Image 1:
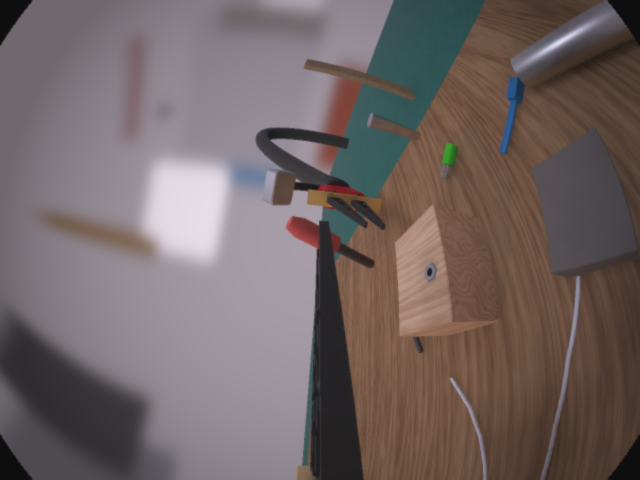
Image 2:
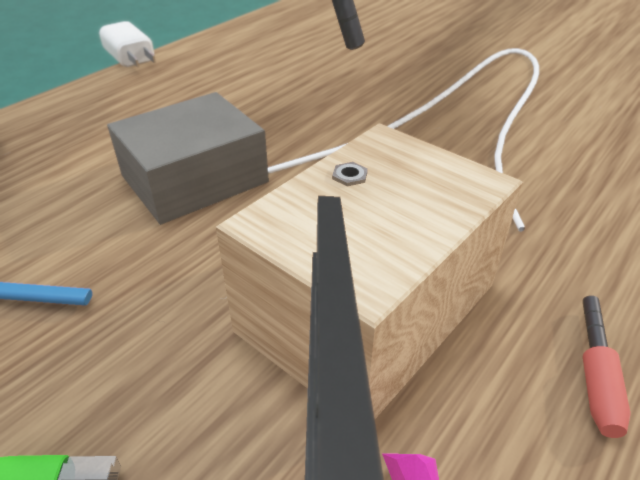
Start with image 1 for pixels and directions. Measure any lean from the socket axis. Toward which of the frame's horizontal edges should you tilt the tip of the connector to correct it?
Toward the top edge
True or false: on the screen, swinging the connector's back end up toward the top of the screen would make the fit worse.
True
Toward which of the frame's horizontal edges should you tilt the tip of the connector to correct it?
Toward the top edge
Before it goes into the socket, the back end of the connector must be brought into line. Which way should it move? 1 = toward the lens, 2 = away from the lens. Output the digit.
2
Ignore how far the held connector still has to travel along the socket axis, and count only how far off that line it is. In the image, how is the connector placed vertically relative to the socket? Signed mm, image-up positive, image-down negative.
-0.7 mm
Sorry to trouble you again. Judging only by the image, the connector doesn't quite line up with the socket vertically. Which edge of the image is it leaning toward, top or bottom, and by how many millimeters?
Bottom, 0.7 mm
